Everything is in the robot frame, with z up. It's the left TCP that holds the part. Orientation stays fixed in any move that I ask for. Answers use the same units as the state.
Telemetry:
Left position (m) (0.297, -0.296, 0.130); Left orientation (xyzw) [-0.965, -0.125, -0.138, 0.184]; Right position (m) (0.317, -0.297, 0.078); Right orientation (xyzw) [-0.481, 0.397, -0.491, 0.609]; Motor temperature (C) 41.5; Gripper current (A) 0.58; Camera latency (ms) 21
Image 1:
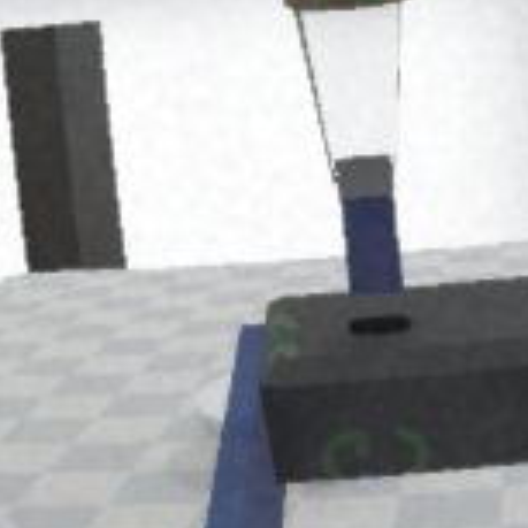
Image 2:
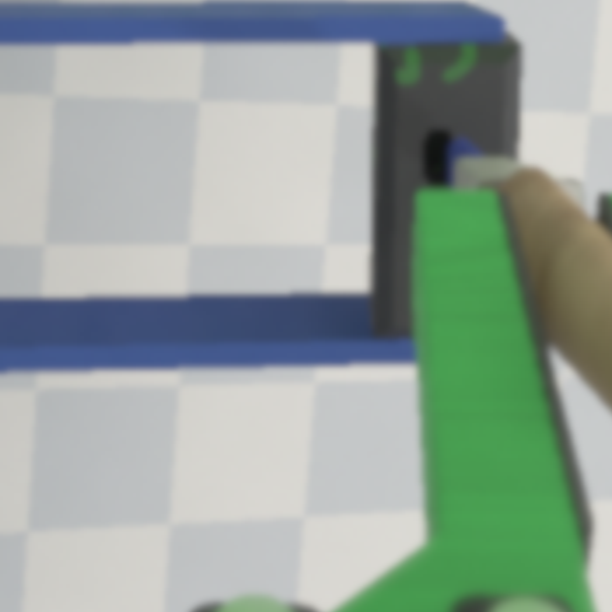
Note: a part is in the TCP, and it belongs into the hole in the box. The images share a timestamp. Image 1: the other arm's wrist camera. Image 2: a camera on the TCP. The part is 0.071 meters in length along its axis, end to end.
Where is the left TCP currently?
(0.297, -0.296, 0.130)
